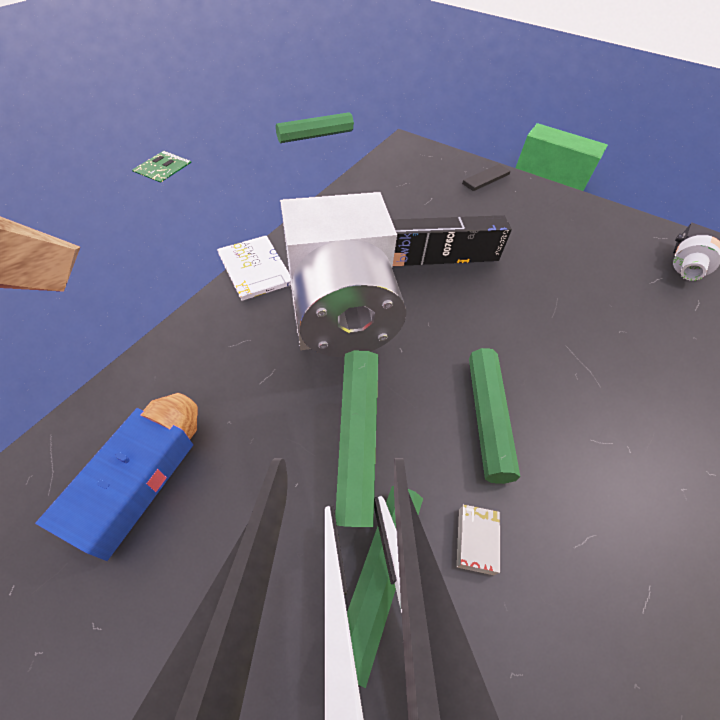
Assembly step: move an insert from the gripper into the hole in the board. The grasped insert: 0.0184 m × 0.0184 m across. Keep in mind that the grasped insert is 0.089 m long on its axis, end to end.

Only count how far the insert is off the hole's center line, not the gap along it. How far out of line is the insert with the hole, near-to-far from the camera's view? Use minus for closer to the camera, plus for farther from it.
+13.6 mm

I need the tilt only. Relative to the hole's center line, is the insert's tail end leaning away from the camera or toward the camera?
Away

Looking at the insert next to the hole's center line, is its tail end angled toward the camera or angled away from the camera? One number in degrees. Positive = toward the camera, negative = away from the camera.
-14
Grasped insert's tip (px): [361, 356]
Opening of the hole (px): [356, 319]
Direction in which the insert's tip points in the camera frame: [0.04, -0.94, 0.33]
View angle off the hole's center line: 50°

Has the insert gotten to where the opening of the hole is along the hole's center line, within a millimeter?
No
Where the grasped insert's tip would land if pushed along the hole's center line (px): [356, 335]
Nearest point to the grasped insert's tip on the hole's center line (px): [361, 341]
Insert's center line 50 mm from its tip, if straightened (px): [382, 437]
